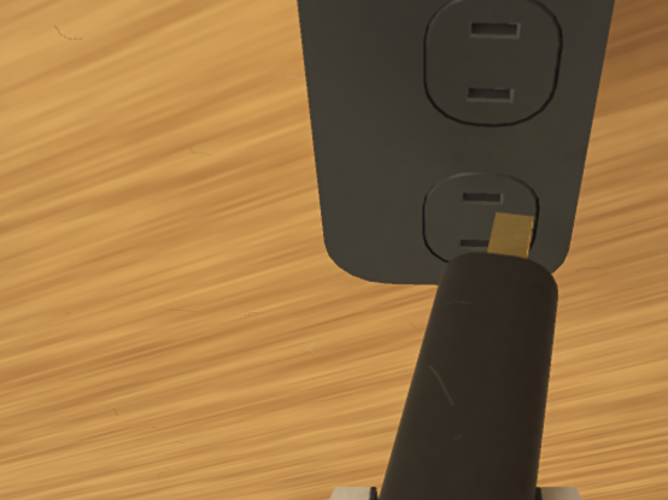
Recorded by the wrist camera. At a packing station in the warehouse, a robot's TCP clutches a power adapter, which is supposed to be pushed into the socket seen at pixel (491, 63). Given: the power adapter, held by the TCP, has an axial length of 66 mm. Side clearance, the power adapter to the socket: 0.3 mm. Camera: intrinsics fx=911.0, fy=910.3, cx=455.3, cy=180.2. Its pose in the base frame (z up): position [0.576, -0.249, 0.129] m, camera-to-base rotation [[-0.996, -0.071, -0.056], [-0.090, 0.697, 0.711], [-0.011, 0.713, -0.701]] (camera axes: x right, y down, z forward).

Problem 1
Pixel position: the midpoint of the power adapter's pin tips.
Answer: (512, 245)
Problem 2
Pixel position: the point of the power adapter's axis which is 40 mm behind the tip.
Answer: (477, 429)
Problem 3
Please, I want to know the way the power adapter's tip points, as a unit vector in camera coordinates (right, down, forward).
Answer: [0.17, -0.57, 0.80]
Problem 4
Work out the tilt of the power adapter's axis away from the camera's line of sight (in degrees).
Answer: 40 degrees
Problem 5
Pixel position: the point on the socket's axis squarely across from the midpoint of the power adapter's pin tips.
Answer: (492, 105)
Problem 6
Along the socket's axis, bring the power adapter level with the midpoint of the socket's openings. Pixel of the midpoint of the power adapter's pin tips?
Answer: (511, 203)
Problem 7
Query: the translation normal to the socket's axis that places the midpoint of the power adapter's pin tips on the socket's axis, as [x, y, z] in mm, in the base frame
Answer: [7.2, -31.2, 0.0]
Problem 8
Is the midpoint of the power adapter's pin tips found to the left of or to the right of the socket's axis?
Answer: Right
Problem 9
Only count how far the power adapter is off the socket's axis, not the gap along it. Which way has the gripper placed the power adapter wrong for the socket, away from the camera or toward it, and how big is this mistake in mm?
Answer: Away from the camera, 31.9 mm.
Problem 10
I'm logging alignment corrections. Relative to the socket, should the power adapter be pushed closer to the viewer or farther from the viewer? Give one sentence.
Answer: It should be pushed closer to the viewer.
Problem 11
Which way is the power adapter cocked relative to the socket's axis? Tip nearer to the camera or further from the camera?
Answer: Further
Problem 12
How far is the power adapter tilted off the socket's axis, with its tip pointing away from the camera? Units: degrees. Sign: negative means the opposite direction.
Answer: 10
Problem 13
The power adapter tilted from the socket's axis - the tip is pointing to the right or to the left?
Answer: Right
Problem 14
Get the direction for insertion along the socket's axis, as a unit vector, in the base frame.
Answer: [0.00, 0.00, -1.00]
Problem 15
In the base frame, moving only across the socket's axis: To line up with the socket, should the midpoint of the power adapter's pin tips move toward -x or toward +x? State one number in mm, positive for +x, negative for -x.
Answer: 7.2
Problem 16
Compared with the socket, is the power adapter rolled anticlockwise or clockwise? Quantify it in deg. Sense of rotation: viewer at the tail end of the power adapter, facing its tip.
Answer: Anticlockwise, 2 degrees
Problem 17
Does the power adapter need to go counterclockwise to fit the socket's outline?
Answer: No
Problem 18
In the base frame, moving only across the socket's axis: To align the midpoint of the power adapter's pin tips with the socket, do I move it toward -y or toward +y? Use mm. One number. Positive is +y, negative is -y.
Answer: -31.2
